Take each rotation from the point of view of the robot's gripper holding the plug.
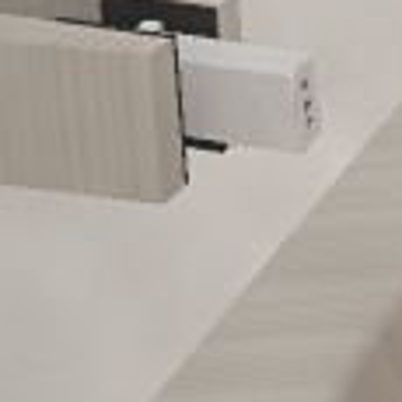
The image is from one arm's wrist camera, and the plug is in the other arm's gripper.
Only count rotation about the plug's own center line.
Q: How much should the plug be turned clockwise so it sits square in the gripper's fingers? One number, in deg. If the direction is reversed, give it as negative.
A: -8.6
